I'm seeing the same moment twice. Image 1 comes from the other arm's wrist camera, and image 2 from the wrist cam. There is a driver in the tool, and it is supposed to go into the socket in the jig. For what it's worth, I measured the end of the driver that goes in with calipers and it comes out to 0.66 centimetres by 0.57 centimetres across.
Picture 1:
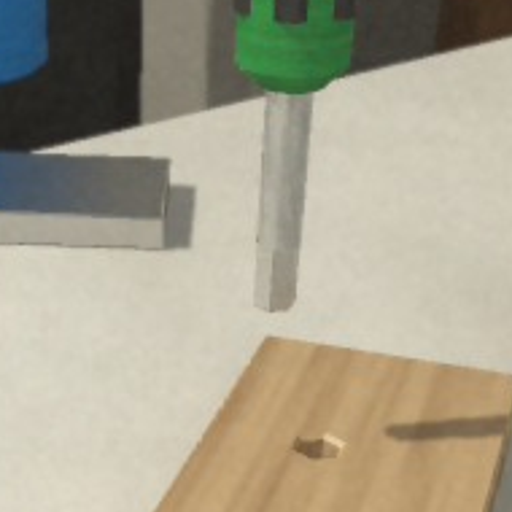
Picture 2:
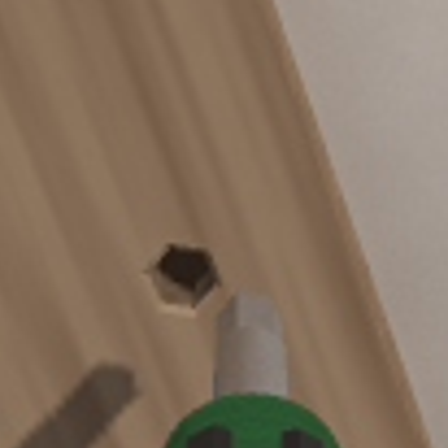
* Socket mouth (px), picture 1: [318, 445]
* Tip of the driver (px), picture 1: [274, 304]
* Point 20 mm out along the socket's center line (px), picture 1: [329, 331]
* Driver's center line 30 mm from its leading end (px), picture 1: [289, 104]
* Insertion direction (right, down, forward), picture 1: [-0.01, 0.82, 0.57]
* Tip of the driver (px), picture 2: [249, 319]
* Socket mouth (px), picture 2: [182, 280]
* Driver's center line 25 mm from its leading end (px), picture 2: [250, 425]
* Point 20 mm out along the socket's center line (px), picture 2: [177, 350]
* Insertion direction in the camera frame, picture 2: [0.01, -0.44, 0.90]
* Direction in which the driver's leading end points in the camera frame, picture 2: [0.01, -0.44, 0.90]
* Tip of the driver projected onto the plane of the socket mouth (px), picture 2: [248, 238]
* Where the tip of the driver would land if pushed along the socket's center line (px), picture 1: [264, 442]

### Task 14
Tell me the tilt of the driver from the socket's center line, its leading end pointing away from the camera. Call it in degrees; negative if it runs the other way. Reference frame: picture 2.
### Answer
0

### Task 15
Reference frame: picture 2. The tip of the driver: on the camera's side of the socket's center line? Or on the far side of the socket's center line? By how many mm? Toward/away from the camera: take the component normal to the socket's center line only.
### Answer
Camera's side, 5.1 mm

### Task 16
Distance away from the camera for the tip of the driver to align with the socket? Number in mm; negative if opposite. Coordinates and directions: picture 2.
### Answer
+5.1
